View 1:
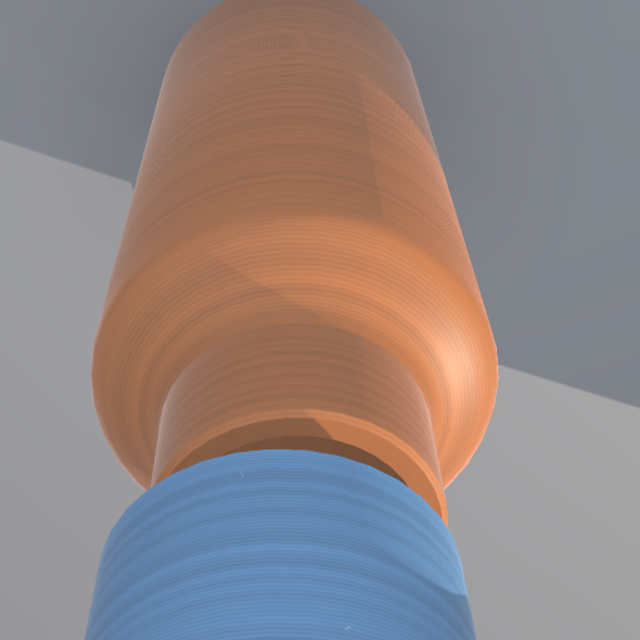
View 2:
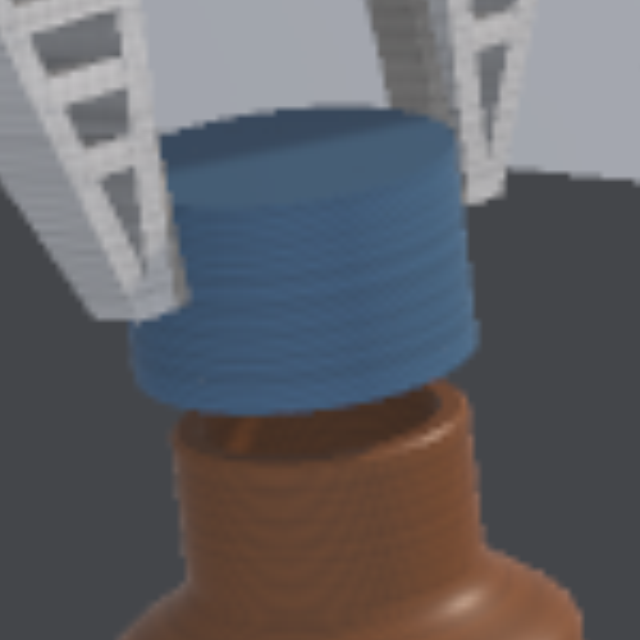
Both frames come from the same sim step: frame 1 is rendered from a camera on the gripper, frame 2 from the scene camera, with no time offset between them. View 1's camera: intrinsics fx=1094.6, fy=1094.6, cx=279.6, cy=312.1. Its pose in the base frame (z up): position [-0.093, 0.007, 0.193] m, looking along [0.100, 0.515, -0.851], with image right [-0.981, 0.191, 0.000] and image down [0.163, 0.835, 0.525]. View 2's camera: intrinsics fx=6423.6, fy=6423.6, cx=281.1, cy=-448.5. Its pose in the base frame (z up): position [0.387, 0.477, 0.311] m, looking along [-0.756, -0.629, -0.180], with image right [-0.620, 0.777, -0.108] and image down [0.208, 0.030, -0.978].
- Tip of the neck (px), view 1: (296, 534)
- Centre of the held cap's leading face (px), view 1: (280, 589)
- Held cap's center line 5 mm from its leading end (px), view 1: (280, 630)
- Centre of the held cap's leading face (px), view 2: (305, 359)
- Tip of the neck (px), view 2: (318, 414)
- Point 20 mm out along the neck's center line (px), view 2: (297, 221)
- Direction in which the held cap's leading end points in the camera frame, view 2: [0.11, 0.98, 0.18]
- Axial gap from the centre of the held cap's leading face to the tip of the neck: 6.4 mm
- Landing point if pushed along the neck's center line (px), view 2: (312, 421)
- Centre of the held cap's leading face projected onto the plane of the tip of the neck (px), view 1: (280, 541)

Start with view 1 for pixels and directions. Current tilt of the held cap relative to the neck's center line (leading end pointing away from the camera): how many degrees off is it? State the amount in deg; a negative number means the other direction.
0

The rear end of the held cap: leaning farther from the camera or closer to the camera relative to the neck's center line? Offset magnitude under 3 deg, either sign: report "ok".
ok

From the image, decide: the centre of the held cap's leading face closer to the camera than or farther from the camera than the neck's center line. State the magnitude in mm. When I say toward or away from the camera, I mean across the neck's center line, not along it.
Farther, 1.0 mm

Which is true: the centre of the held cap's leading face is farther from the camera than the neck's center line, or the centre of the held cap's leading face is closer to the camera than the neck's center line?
Farther

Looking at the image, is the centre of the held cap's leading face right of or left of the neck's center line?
Left

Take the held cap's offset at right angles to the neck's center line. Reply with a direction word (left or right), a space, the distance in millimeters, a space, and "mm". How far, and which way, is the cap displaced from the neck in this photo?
left 1.7 mm

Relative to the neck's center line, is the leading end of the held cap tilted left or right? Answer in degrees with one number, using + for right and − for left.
0

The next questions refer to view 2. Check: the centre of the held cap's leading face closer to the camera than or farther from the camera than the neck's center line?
Closer

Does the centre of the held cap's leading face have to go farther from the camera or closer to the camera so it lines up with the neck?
Farther
